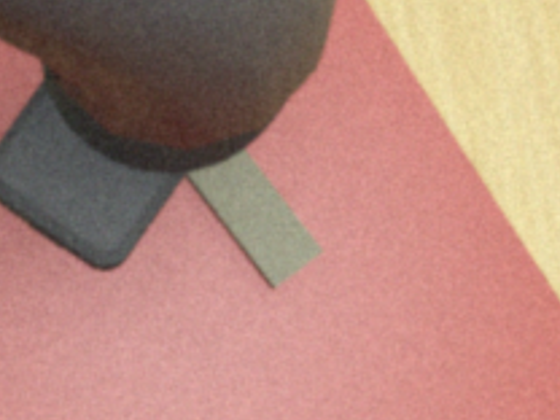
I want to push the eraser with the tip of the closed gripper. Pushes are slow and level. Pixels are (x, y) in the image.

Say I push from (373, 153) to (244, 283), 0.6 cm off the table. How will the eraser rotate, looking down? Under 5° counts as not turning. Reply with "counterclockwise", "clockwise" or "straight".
clockwise
